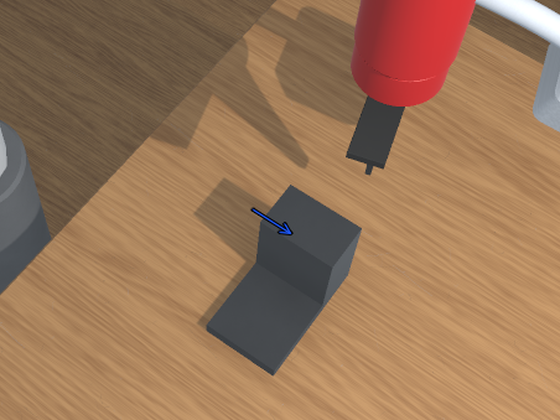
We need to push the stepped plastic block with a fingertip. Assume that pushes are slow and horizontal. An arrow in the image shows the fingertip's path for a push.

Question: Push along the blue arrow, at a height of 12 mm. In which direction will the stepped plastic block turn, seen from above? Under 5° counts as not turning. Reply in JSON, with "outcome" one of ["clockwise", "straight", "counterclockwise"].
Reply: {"outcome": "clockwise"}
